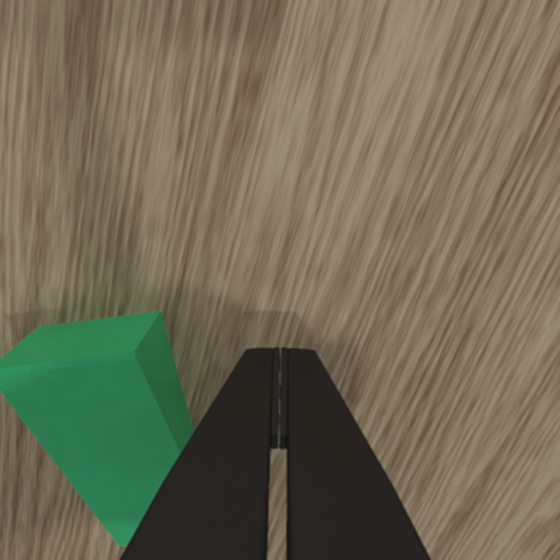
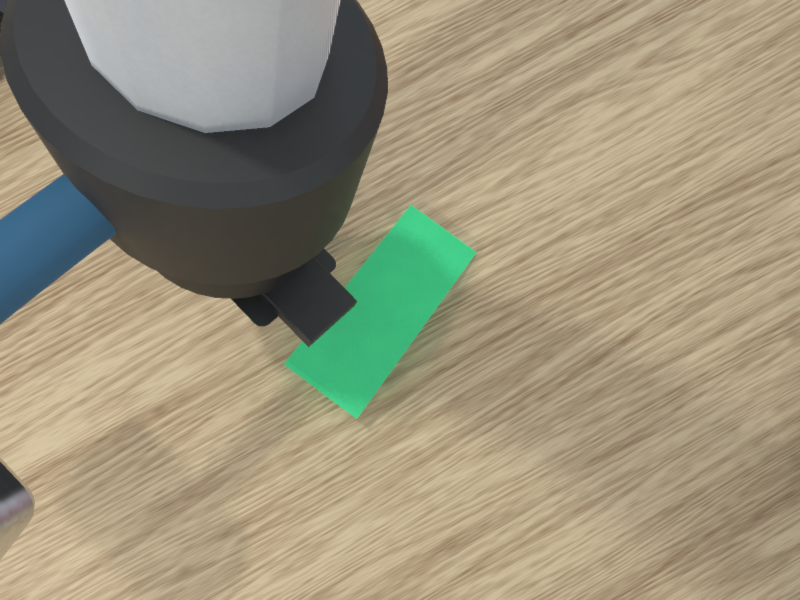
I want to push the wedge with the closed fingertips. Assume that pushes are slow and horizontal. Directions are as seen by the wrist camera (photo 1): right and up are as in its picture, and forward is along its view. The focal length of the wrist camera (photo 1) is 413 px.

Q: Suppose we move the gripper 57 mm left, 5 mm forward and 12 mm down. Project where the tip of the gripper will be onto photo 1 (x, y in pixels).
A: (82, 392)

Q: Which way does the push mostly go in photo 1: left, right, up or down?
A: left

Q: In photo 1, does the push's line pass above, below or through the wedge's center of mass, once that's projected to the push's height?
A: Above it

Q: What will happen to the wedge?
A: It slides, and turns counterclockwise by about 35° (seen from above).

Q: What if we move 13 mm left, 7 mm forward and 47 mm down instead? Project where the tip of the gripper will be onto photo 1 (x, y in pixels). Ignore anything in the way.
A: (234, 509)

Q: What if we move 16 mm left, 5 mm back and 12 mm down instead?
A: (221, 403)

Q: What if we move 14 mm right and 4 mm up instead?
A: (330, 340)
